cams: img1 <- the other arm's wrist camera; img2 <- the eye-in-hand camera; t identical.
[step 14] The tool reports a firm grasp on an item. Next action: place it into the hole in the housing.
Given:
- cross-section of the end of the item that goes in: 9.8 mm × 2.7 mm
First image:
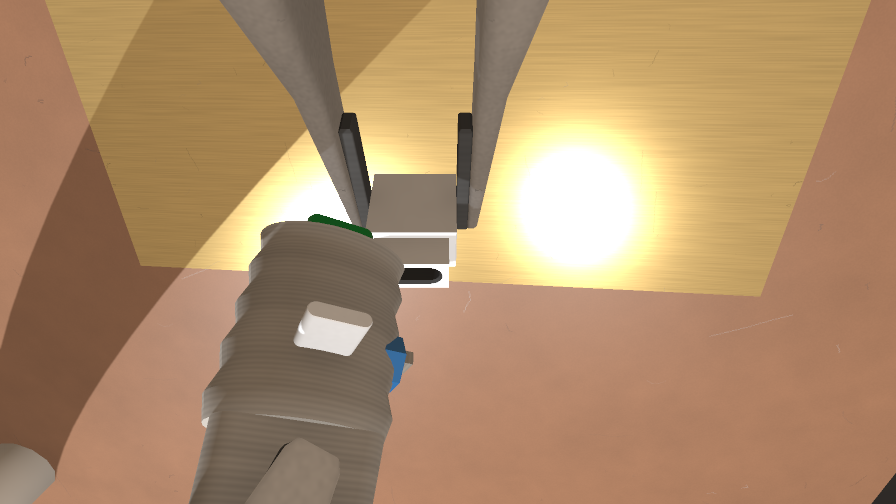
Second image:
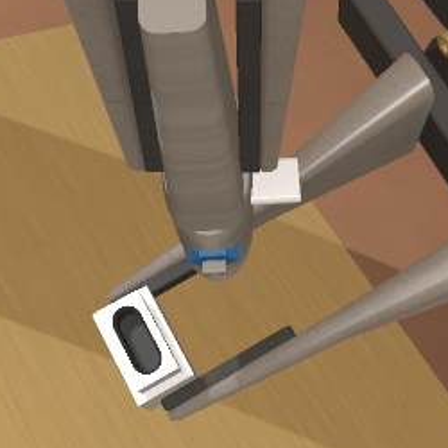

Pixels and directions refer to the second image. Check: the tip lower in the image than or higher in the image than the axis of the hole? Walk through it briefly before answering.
Tip at (217, 227), hole at (136, 339)
Gap along the axis ≈ 5.9 mm
Pushed straight in, it lands at (219, 236)
Its miss has a component of 103.3 px toward the top of the picture
Scale that way ≈ 5.84 px/mm
Offset = 103.3 / 5.84 = 17.7 mm
=> higher
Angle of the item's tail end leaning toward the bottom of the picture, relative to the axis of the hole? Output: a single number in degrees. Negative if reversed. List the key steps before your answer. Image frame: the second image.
Tip at (217, 227)
50 mm back along its center line: (193, 98)
If it were straight, that would be at (193, 98)
The difference has a component of 0.0 px toward the bottom of the picture
At about 8.81 px/mm, that's 0.0 / 8.81 = 0.0 mm
Its tail end leans asin(0.0 / 50) = 0° that way
=> 0
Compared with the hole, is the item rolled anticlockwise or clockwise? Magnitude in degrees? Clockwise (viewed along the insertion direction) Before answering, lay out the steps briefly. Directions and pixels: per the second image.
Across its tip, its midline runs from (209, 227) to (225, 226)
Matched to the hole, that would run from (210, 231) to (224, 223)
So it's rolled about 26° clockwise
=> 26° clockwise
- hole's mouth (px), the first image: (410, 276)
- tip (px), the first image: (341, 226)
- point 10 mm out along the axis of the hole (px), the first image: (408, 320)
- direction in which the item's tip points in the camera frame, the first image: [0.00, -0.78, 0.63]
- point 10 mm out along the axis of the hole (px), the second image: (127, 331)
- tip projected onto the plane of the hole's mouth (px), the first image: (347, 199)
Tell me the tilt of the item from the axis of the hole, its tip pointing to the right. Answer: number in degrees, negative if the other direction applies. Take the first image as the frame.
0
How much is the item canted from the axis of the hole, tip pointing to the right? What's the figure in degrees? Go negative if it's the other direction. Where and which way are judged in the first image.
0
